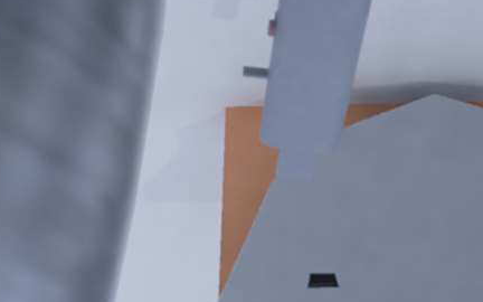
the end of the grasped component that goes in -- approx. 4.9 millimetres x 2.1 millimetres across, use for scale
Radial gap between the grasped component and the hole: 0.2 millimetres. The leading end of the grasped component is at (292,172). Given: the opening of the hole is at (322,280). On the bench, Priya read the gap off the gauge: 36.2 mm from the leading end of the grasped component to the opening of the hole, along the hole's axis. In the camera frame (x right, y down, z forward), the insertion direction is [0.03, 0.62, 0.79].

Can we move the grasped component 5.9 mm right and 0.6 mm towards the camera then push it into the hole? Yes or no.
No. Tilt the grasped component's tail end 6 degrees left and 20 degrees towards the camera, pivoting on its tip. Roll it 3 degrees counterclockwise, as seen from its tail end. Then make that move, and push it straight in.
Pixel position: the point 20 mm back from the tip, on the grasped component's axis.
(316,47)
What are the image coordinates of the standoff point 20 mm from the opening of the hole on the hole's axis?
(329,232)
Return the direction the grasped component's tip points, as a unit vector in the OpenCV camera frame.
[-0.11, 0.83, 0.54]
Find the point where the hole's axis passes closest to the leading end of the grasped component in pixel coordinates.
(335,180)
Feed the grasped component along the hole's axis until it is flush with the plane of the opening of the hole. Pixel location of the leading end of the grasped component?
(290,274)
